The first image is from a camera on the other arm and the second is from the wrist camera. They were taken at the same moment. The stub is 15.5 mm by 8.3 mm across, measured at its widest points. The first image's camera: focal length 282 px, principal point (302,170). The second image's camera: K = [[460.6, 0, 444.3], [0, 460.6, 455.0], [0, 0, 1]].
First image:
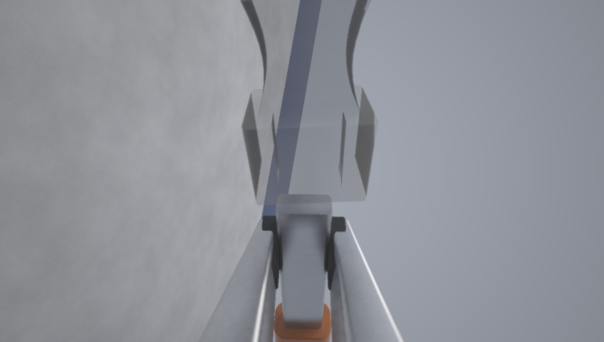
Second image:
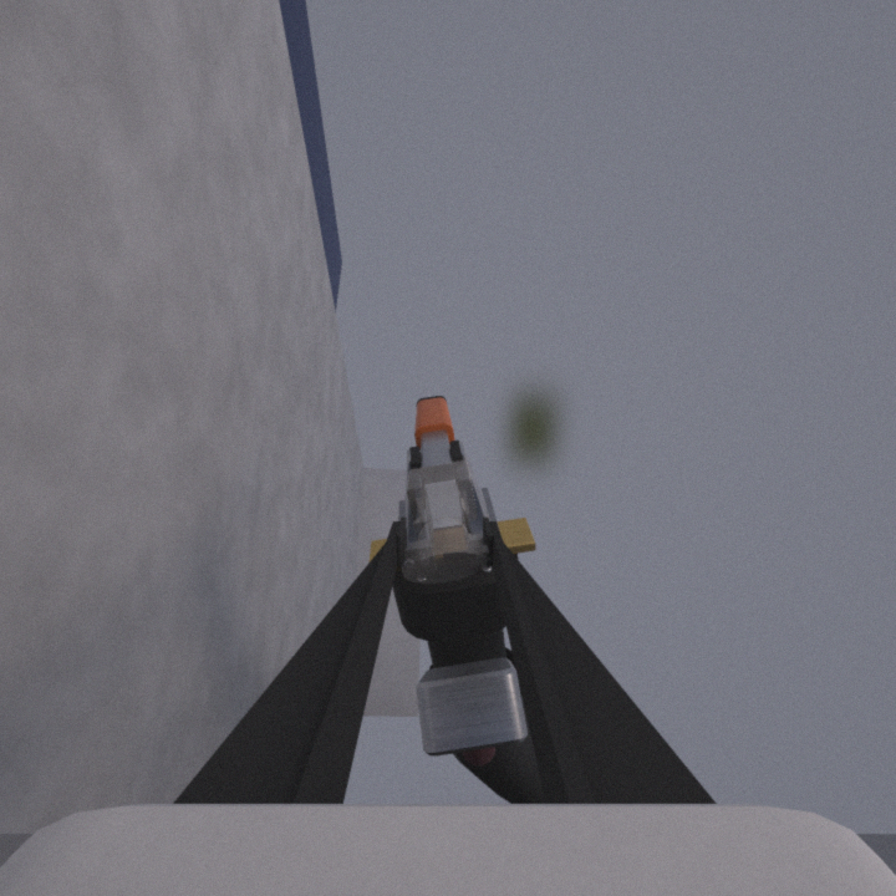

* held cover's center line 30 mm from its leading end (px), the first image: (307,57)
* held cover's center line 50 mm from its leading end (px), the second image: (443,545)
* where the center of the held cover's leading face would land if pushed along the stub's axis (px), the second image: (441,475)
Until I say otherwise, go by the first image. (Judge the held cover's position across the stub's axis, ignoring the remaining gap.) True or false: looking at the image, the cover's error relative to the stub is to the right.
True
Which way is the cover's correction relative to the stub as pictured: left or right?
Left
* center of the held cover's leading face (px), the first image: (309,177)
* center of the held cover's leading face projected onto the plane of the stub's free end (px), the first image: (308,206)
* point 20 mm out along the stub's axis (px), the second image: (439,490)
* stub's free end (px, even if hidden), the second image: (437,473)
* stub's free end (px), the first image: (304,203)
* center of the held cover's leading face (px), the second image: (441,483)
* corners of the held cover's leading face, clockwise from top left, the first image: (262,158), (353,154), (367,201), (255,206)
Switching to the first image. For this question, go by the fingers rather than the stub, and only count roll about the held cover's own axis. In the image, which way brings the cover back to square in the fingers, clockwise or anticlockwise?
clockwise
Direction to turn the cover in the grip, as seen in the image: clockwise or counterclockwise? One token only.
clockwise
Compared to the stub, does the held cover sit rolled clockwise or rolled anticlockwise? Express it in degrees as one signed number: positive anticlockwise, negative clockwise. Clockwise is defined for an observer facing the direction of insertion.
2
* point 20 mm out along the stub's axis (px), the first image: (304,141)
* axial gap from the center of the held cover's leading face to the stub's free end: 10.0 mm
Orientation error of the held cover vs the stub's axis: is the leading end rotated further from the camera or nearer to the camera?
further
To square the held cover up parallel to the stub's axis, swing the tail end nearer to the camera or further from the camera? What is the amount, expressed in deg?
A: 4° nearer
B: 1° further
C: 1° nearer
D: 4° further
D
